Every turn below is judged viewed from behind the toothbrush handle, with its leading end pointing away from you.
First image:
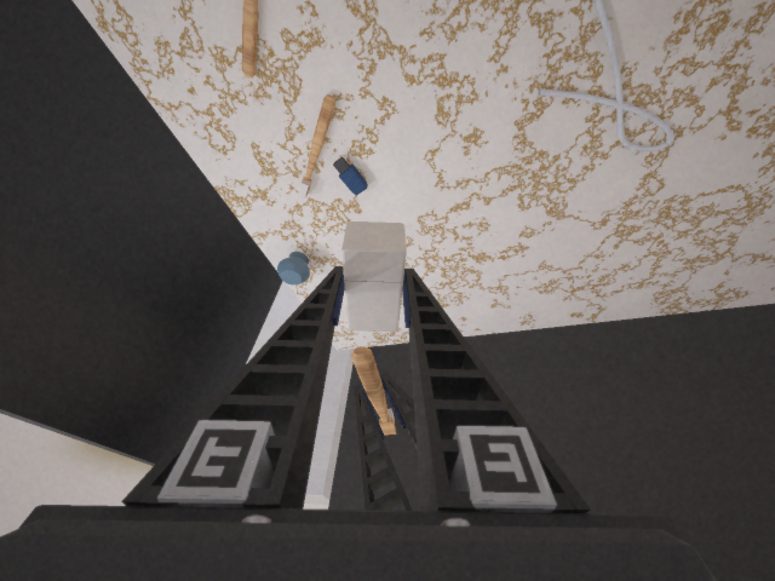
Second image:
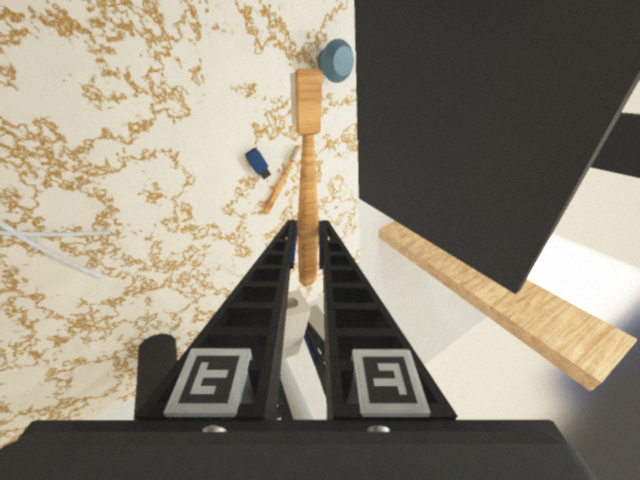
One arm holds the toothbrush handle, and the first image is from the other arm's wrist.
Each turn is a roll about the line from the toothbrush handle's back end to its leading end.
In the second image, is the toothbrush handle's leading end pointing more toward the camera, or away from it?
away
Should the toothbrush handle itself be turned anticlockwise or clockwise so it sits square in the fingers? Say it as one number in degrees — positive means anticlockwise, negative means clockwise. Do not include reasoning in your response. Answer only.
-24
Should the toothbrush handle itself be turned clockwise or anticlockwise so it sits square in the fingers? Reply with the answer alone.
clockwise
